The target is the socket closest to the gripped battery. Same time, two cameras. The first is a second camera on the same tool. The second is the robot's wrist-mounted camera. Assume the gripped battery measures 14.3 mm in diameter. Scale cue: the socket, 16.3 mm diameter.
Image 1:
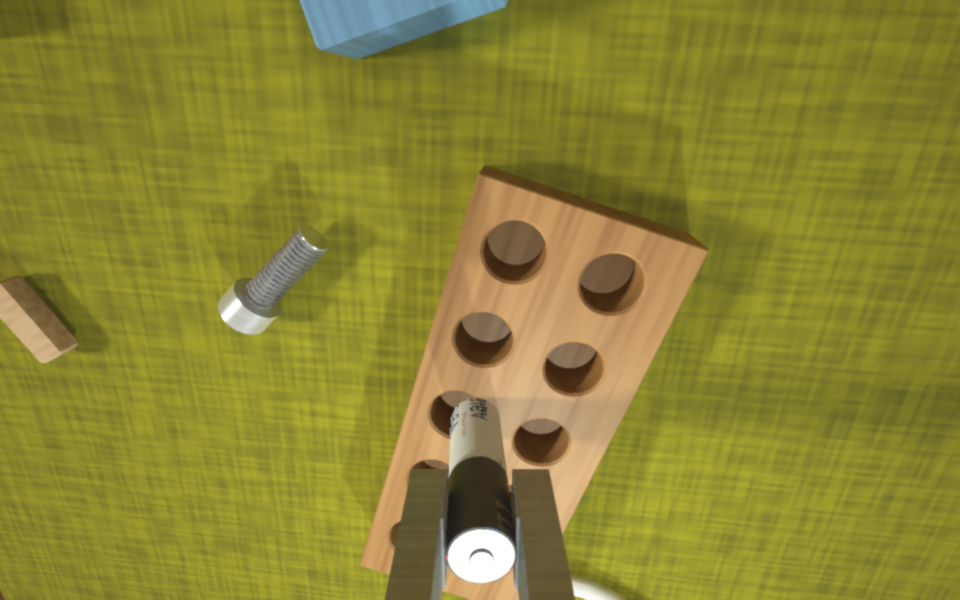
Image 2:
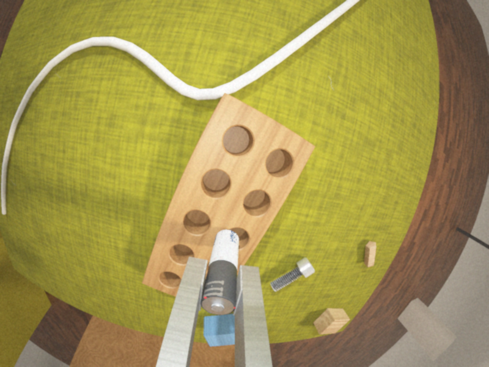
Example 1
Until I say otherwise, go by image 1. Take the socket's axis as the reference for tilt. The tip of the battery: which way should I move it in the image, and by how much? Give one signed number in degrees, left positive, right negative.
-6.5°
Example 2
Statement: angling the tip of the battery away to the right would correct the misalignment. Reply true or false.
true
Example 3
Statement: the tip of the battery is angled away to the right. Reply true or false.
false
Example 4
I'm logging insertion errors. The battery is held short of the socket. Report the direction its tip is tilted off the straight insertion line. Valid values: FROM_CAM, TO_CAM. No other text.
FROM_CAM
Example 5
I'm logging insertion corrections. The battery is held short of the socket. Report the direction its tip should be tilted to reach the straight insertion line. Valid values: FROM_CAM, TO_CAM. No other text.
TO_CAM
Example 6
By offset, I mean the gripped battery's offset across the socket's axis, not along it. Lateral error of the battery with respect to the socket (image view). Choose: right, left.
Right
